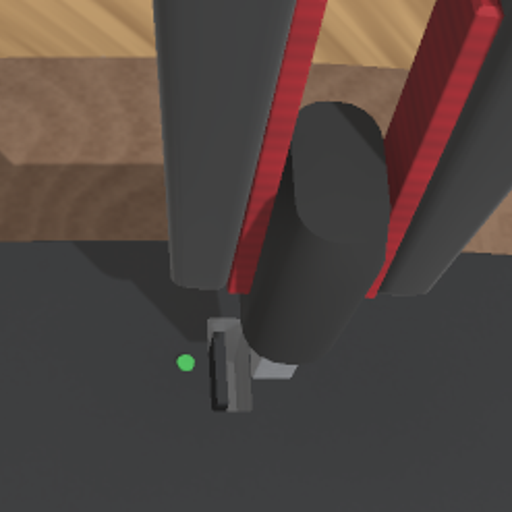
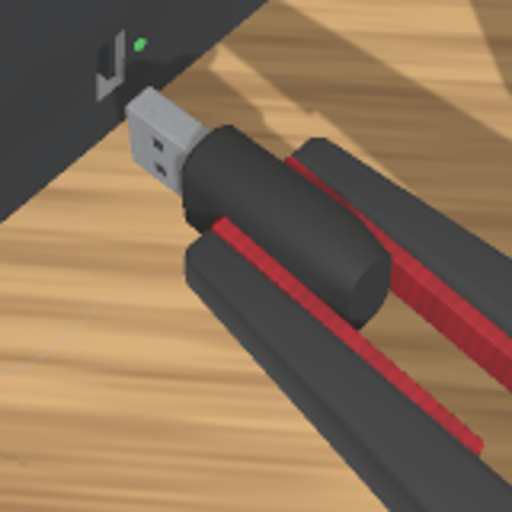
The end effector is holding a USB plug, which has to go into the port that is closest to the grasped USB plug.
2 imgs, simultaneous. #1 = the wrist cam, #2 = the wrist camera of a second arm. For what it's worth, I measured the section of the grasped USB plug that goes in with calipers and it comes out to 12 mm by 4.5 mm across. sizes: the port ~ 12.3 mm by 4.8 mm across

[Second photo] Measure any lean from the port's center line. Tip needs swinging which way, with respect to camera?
Toward the camera.
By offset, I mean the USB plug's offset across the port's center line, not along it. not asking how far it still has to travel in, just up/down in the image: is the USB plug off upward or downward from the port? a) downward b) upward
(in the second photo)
a
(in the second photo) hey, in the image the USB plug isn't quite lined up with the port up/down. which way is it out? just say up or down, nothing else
down
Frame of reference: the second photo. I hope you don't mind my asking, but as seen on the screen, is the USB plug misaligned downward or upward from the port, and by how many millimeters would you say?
Downward, 3 mm
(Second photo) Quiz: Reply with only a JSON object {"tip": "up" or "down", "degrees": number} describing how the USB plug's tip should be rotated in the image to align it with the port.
{"tip": "up", "degrees": 4}
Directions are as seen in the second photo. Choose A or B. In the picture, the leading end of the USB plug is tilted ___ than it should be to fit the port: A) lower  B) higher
A
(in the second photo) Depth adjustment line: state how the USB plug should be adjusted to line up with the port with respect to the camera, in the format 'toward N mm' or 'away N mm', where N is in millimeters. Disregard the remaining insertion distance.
away 1 mm
